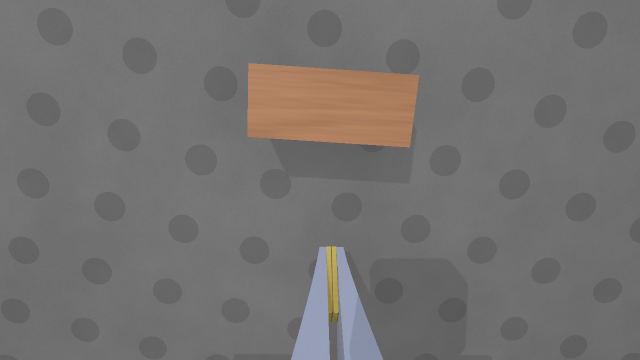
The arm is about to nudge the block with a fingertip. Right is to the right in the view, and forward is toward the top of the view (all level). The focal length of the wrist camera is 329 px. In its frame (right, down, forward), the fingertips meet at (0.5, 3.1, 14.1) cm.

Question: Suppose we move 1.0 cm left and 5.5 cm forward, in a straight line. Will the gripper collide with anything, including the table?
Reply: Yes.

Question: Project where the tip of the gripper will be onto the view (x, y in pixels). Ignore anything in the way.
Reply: (307, 121)

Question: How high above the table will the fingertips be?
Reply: 1.3 cm

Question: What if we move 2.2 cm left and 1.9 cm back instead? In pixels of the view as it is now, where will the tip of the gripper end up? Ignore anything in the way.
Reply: (280, 291)
